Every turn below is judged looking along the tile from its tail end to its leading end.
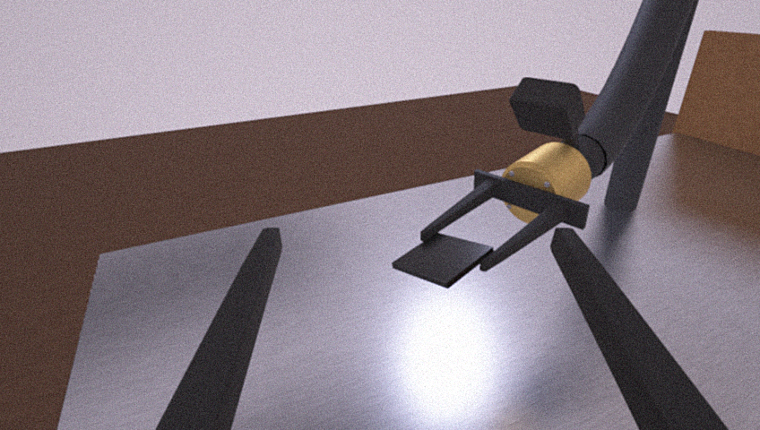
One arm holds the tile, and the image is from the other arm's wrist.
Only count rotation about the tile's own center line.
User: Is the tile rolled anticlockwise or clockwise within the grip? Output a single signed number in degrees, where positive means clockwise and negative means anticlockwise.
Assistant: 11
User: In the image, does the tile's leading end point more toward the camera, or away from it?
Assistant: toward
